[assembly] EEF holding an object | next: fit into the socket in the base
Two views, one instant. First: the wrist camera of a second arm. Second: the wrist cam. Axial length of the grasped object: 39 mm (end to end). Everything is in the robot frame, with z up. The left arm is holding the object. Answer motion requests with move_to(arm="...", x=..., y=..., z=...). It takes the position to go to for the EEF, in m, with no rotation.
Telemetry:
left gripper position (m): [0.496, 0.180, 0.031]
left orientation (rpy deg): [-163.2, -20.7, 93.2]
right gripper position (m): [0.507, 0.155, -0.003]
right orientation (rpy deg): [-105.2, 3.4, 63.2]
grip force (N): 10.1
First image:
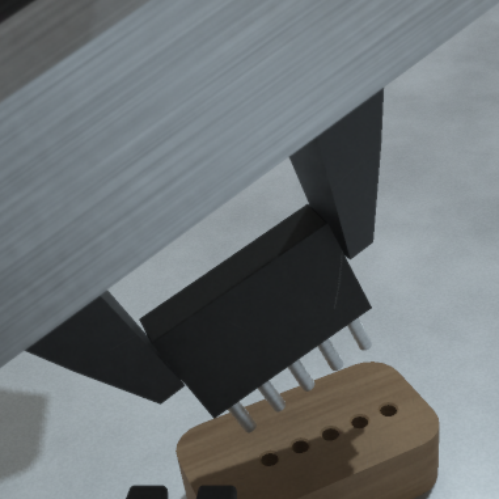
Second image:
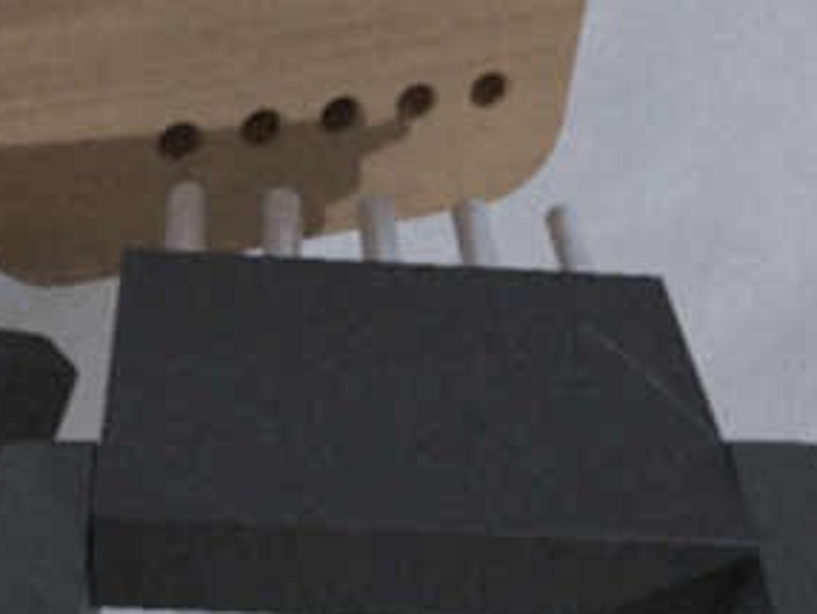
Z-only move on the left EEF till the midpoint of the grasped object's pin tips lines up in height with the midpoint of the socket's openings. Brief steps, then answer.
Now at [0.496, 0.180, 0.031]
Move by [0.000, 0.000, -0.016]
x: 0.496 + 0.000 = 0.496
y: 0.180 + 0.000 = 0.180
z: 0.031 - 0.016 = 0.015
So: move_to(arm="left", x=0.496, y=0.180, z=0.015)
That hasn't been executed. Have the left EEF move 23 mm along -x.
move_to(arm="left", x=0.473, y=0.180, z=0.031)
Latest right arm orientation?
[-105.2, 3.4, 63.2]
